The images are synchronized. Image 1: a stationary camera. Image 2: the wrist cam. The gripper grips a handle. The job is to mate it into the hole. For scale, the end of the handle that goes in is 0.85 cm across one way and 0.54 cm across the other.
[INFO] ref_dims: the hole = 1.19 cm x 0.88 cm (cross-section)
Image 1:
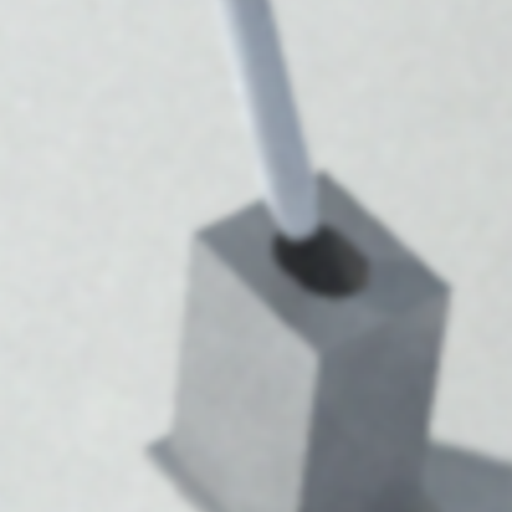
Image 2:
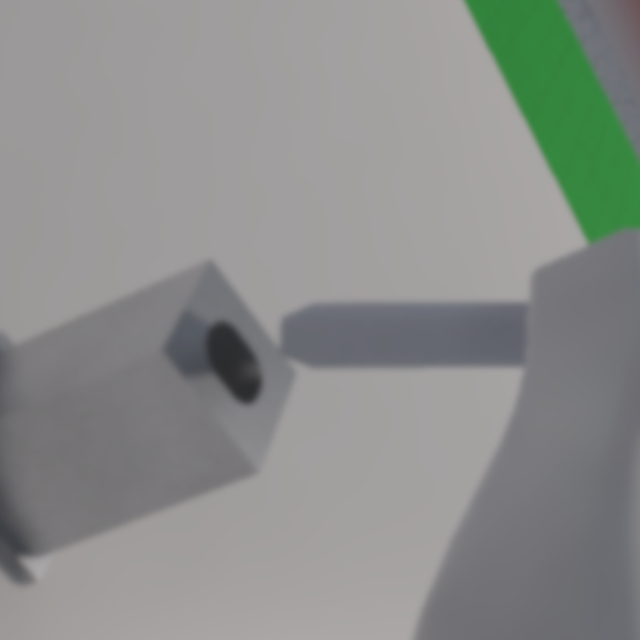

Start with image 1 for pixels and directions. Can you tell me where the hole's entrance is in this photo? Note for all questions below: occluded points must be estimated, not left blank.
[320, 260]

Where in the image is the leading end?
[299, 227]

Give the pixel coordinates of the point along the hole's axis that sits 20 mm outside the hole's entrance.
[338, 129]

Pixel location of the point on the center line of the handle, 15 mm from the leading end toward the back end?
[267, 102]

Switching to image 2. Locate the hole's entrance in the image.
[234, 362]

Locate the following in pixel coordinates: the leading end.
[283, 335]

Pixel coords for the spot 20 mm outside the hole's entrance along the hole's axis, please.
[364, 308]

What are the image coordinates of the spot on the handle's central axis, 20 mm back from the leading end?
[434, 334]

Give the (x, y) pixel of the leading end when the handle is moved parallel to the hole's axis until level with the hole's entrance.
[245, 351]

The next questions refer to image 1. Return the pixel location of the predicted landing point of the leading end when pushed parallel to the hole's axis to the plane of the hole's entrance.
[294, 266]

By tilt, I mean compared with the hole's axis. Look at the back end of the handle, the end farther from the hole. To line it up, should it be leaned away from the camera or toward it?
Toward it

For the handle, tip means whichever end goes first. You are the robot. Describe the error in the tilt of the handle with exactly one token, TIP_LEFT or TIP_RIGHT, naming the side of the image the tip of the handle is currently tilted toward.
TIP_RIGHT

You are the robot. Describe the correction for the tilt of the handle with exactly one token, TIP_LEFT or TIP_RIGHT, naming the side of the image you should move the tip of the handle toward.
TIP_LEFT

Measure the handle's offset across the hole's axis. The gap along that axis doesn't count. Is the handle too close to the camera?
Yes.

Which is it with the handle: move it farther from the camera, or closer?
Move it farther from the camera, 2 mm.

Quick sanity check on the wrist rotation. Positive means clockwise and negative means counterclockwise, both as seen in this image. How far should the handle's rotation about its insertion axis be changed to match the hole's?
-27°

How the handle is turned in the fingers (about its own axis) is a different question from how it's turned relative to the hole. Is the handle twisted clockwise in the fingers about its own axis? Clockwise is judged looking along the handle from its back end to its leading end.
yes

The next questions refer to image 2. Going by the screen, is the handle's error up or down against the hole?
The error is up on the screen.
